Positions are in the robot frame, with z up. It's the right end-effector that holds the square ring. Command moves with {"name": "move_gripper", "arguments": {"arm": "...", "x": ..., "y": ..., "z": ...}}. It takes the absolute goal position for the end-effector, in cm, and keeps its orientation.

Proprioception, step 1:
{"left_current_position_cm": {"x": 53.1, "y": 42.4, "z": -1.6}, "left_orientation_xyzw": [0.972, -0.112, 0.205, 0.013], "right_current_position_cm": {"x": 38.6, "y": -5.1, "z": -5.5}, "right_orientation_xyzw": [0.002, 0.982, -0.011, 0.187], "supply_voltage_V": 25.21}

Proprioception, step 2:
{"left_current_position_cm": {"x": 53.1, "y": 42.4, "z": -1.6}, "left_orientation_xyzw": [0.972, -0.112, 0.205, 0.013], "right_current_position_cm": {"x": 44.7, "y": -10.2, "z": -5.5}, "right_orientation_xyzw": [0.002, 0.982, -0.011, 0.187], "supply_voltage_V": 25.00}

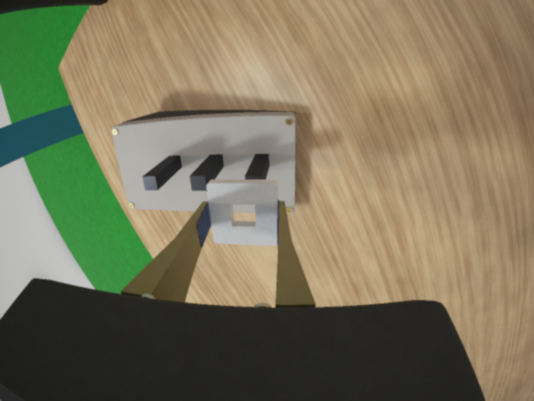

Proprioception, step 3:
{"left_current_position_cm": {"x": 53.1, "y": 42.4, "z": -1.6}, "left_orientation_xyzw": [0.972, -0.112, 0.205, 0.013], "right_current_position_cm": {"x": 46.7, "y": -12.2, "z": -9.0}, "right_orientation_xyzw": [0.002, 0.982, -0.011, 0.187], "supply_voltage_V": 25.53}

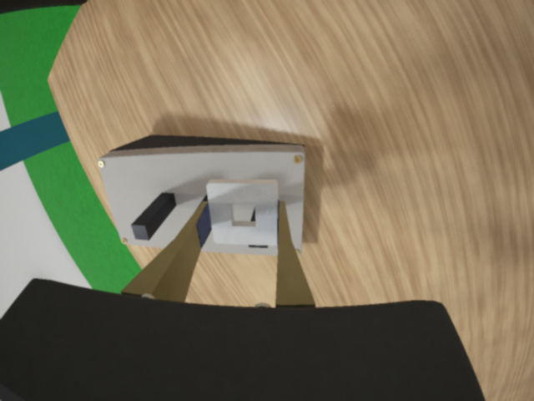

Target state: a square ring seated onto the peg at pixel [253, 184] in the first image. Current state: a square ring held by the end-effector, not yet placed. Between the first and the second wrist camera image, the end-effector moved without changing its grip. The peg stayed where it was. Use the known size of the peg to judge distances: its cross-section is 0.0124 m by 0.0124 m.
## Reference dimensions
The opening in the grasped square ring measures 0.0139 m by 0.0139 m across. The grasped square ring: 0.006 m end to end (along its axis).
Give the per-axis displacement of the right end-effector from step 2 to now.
{"x": 2.0, "y": -2.0, "z": -3.5}
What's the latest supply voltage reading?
25.53 V
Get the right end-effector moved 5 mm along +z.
{"name": "move_gripper", "arguments": {"arm": "right", "x": 46.7, "y": -12.2, "z": -8.5}}
